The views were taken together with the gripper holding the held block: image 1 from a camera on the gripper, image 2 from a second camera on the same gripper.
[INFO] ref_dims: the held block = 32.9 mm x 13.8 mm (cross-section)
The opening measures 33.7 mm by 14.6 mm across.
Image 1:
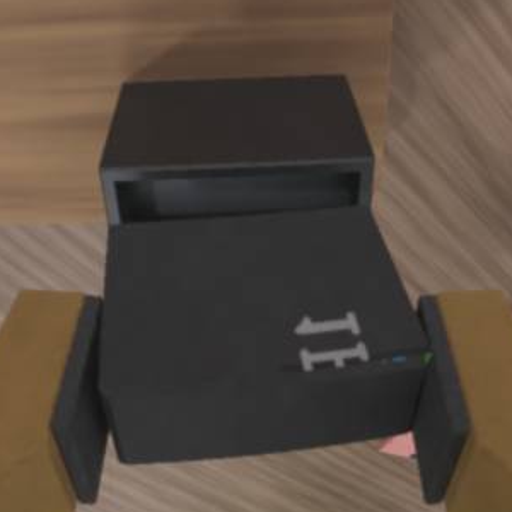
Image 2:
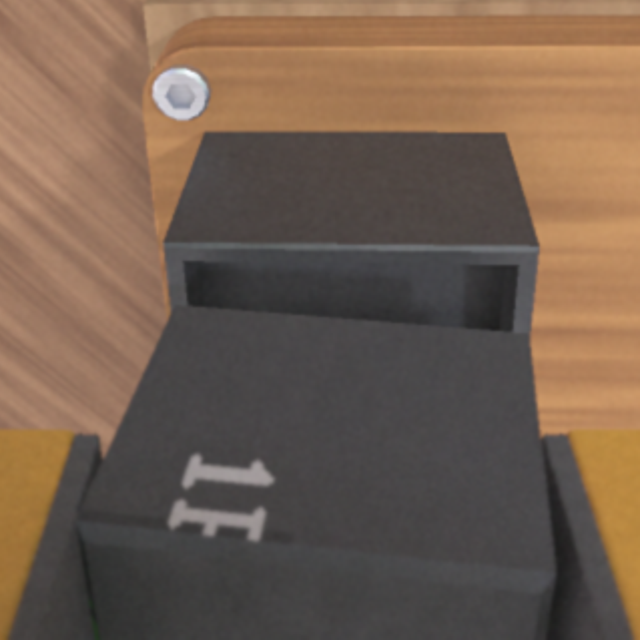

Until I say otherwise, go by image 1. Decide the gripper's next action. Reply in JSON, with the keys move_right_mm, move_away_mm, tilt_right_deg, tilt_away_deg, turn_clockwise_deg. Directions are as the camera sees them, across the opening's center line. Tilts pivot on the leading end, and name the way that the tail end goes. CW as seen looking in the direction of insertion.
{"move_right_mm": 0.0, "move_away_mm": 0.2, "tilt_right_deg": -5, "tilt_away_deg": 0, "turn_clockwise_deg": -1}

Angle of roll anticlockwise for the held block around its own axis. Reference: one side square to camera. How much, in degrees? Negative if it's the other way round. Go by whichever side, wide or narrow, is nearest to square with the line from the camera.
-6

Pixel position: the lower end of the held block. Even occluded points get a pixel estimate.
(240, 253)

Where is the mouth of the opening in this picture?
(239, 220)

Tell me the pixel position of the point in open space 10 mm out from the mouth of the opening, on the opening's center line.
(241, 267)

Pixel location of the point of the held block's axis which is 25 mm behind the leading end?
(267, 404)

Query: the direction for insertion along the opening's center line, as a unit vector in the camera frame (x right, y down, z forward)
[-0.05, -0.46, 0.89]

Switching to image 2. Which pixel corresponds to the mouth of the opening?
(349, 322)

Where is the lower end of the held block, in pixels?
(348, 371)

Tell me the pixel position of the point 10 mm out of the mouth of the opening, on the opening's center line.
(347, 387)

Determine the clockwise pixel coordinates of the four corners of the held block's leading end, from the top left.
(187, 308), (517, 334), (505, 433), (195, 404)

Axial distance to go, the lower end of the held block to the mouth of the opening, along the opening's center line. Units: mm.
7 mm

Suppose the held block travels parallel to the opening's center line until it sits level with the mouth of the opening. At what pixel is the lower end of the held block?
(349, 323)

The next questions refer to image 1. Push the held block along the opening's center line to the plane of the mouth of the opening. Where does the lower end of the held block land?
(239, 218)

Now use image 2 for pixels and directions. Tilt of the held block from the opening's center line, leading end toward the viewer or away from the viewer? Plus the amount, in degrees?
0 degrees
